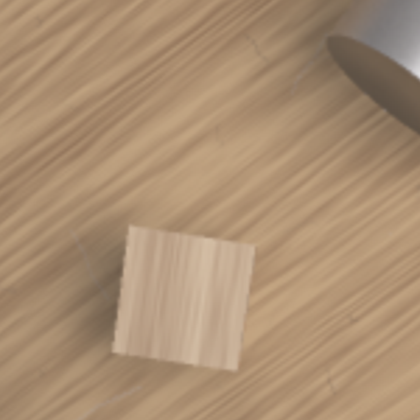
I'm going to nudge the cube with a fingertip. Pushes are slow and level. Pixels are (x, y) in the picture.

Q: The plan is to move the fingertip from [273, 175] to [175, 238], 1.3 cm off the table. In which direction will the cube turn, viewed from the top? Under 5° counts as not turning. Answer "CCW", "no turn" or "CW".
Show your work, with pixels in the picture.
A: In the picture, it goes mostly left.
The center of mass is at [187, 300].
The push's line passes above the center of mass.
Pushing left, above the center of mass, turns it counterclockwise.
Answer: CCW
